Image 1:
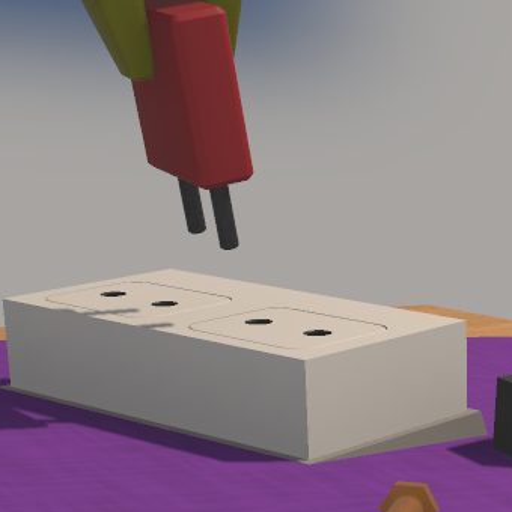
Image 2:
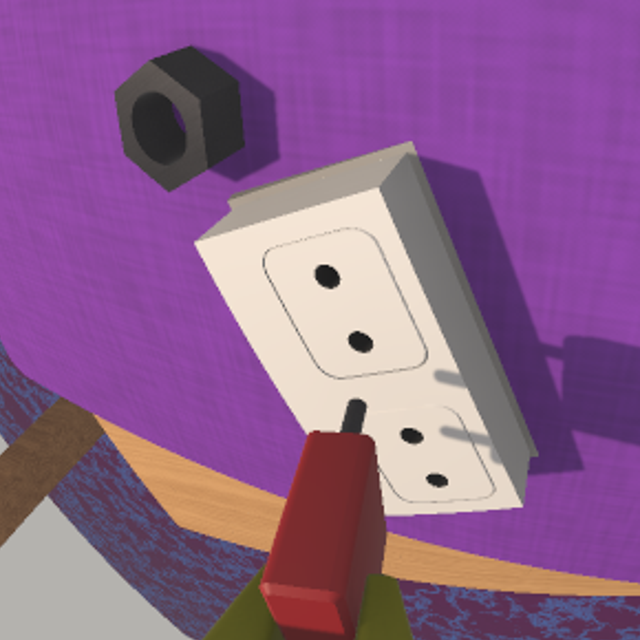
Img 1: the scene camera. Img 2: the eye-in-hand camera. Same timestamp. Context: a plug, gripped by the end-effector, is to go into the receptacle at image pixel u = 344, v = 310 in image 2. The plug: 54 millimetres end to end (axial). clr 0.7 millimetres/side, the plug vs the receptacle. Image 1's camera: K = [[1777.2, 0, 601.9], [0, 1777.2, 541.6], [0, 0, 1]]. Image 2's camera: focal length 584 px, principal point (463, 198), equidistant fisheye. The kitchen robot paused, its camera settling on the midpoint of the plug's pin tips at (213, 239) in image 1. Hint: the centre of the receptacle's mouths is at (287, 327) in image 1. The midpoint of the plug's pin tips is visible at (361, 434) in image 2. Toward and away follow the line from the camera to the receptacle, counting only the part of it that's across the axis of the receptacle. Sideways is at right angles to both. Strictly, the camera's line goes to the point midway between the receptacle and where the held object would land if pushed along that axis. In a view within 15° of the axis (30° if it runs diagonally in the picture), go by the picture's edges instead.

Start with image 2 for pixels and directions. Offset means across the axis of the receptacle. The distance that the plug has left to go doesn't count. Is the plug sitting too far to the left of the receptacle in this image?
No
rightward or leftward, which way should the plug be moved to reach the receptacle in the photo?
leftward
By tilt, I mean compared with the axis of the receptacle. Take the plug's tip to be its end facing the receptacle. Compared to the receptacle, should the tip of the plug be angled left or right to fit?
Right.
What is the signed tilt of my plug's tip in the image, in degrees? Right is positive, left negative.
-6.9°
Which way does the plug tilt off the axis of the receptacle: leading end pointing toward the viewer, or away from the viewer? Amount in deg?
6.9° away
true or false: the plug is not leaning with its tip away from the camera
false
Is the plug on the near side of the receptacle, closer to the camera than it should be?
No
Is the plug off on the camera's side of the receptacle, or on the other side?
the other side
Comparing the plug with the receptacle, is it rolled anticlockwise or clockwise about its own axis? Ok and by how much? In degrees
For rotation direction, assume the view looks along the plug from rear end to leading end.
19.8° clockwise
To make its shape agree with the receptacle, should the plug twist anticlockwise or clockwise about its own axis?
Anticlockwise
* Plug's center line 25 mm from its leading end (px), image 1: (193, 134)
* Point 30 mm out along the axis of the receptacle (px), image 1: (282, 196)
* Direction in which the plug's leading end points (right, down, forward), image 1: [0.09, 0.89, 0.45]
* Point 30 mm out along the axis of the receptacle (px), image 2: (293, 393)
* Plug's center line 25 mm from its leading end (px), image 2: (343, 517)
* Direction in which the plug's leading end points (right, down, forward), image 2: [0.01, -0.35, 0.94]
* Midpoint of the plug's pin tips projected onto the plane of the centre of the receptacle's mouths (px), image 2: (383, 386)
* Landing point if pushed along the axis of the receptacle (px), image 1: (217, 313)
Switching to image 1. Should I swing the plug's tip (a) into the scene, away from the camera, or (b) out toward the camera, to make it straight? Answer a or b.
b
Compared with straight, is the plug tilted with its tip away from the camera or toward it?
It's tilted with its tip away from the camera.
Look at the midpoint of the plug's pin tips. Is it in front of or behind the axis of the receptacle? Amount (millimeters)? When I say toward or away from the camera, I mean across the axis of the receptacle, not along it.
17.5 mm behind
